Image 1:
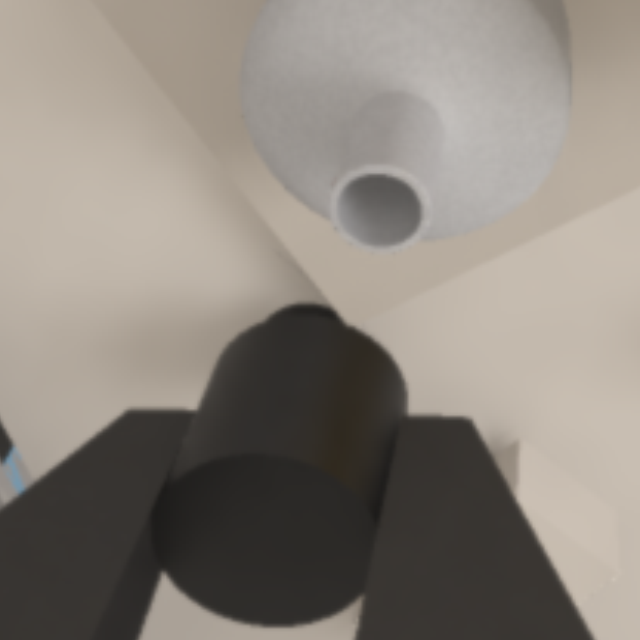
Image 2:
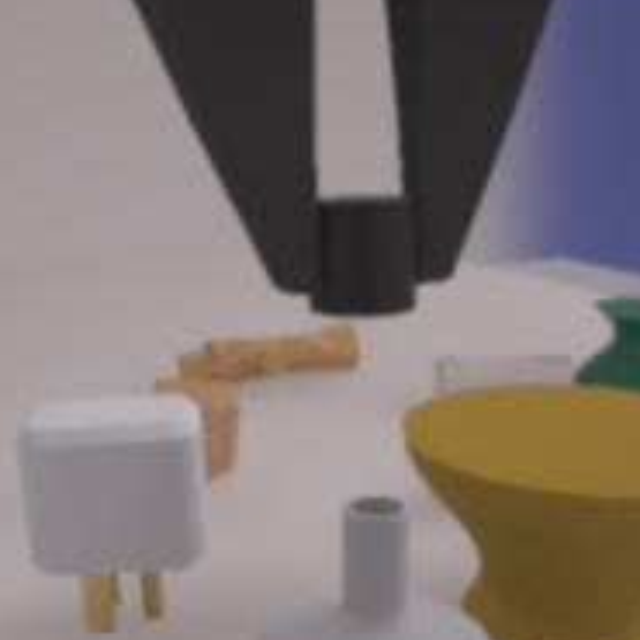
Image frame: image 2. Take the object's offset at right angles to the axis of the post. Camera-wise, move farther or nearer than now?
Nearer
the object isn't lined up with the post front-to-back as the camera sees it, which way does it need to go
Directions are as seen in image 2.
forward, toward the camera
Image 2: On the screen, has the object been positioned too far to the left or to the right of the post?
It has been positioned too far to the left.
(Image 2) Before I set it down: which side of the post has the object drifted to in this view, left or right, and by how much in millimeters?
Left, 2.0 millimeters
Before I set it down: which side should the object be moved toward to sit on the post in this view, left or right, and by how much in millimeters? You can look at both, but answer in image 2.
Right, 2.0 millimeters
